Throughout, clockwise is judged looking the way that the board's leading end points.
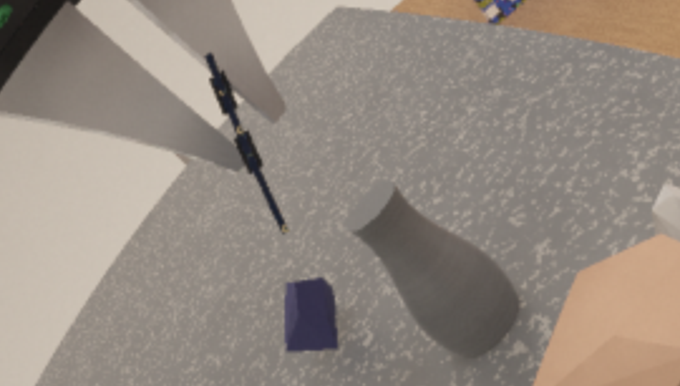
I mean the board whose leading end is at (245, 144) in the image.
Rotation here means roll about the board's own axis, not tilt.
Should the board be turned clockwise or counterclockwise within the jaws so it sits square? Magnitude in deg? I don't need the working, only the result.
clockwise, 24°

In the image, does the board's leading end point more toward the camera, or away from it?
toward

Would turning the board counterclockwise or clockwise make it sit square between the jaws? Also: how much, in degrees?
clockwise, 24°
